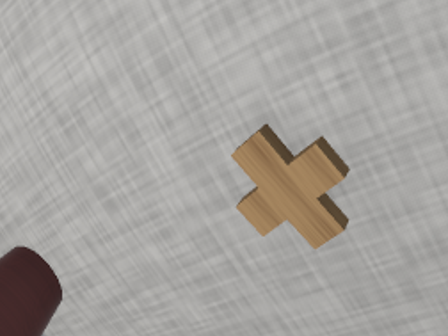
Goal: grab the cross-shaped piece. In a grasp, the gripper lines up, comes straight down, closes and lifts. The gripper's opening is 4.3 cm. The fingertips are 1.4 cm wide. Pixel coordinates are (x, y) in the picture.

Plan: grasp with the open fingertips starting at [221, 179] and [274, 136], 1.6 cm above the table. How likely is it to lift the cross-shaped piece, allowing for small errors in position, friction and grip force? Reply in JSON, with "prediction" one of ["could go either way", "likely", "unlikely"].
{"prediction": "unlikely"}
